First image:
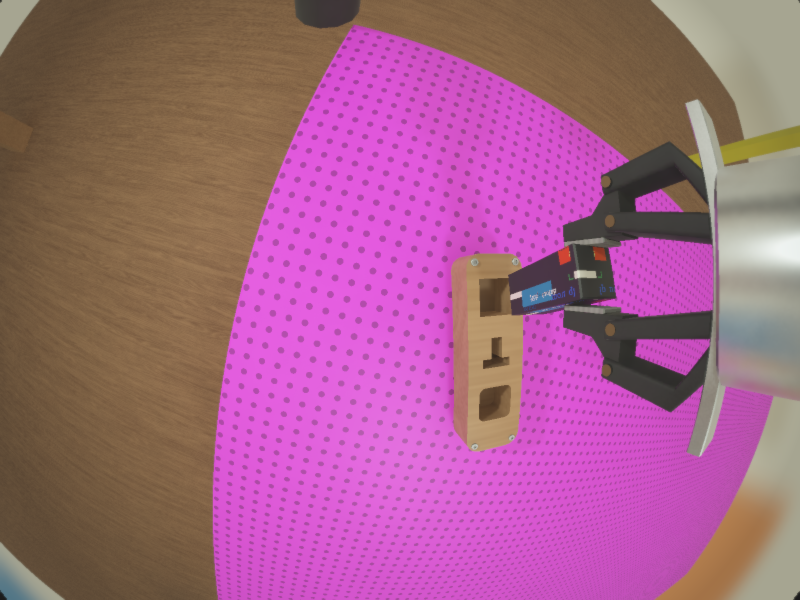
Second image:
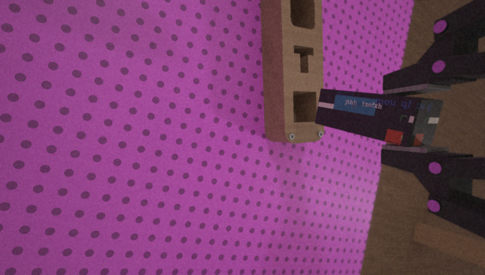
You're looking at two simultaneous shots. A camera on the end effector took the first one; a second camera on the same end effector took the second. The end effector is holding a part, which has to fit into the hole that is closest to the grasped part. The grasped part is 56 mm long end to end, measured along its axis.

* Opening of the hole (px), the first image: [496, 297]
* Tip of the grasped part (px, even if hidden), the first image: [526, 295]
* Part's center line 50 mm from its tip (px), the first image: [587, 274]
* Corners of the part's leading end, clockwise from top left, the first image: [508, 276], [539, 277], [542, 313], [512, 314]
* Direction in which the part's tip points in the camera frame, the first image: [-0.16, 0.17, 0.97]
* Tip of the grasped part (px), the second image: [328, 106]
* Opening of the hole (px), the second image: [305, 106]
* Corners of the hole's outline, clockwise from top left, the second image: [292, 90], [316, 91], [316, 121], [293, 122]
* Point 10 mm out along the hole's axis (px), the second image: [315, 105]
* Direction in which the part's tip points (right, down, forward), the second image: [-0.48, -0.24, 0.84]
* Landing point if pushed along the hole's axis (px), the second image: [300, 109]
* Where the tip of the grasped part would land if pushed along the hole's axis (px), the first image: [502, 293]

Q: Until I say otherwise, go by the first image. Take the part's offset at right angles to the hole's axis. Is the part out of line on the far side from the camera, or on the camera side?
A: On the far side from the camera, 4.4 mm.

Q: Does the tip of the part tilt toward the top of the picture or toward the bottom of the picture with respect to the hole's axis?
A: Down

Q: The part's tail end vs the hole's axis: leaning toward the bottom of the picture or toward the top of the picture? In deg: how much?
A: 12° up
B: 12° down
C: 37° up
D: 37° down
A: A

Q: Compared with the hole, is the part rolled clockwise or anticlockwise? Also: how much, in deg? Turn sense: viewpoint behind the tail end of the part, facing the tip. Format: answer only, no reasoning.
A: Clockwise, 3°

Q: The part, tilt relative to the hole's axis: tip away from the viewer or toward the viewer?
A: Away

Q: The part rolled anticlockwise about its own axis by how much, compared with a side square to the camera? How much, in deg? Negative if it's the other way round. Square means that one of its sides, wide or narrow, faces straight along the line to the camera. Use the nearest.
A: -14

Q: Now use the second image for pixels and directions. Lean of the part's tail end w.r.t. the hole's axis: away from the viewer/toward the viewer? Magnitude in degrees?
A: 0°
